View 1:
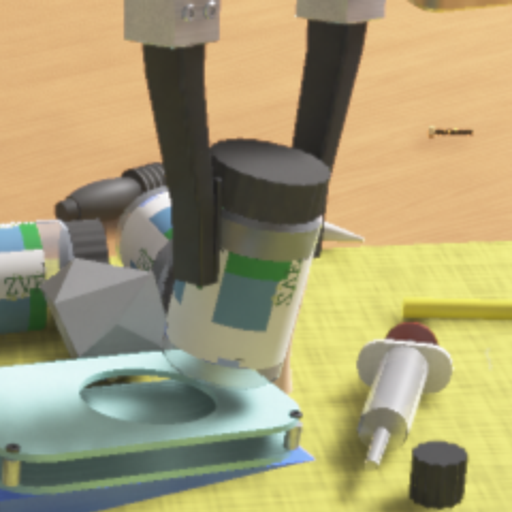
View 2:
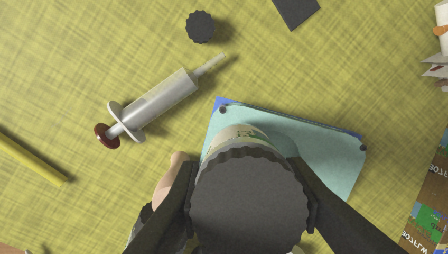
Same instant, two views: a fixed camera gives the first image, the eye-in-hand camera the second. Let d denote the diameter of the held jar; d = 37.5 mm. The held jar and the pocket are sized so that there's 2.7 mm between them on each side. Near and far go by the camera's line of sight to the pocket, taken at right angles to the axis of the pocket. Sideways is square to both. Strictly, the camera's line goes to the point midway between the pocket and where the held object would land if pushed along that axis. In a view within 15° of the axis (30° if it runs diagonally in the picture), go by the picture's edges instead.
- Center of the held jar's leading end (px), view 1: (219, 364)
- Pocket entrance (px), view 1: (148, 395)
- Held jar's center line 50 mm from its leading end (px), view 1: (258, 210)
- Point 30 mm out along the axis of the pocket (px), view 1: (158, 302)
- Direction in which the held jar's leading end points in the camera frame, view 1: [-0.18, 0.83, 0.52]
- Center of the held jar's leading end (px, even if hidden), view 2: (240, 154)
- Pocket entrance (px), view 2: (267, 162)
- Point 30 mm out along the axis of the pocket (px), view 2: (279, 186)
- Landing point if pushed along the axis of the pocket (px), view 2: (239, 147)
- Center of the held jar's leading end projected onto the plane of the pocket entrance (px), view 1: (215, 394)
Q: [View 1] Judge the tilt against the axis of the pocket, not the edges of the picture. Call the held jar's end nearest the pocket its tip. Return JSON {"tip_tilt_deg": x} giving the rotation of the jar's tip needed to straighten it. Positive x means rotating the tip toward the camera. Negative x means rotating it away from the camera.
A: {"tip_tilt_deg": 3}
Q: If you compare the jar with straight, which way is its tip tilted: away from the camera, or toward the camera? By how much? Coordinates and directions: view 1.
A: Away from the camera, 3 degrees
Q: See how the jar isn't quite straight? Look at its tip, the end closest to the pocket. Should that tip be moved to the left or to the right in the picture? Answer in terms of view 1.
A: Right
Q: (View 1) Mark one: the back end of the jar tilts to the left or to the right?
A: right
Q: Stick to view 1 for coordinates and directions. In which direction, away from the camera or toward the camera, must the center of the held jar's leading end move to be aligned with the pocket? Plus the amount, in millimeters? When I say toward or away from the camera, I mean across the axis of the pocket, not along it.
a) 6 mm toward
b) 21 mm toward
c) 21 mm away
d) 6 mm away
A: a
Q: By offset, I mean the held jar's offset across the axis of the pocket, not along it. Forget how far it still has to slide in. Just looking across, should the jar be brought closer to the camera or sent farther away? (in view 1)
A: closer
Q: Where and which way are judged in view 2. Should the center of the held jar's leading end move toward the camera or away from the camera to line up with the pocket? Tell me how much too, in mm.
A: Away, 16 mm
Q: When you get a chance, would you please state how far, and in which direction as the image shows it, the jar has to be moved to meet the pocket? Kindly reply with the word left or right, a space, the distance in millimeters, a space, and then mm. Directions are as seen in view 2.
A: right 14 mm
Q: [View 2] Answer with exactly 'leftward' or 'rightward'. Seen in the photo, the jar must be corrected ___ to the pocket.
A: rightward
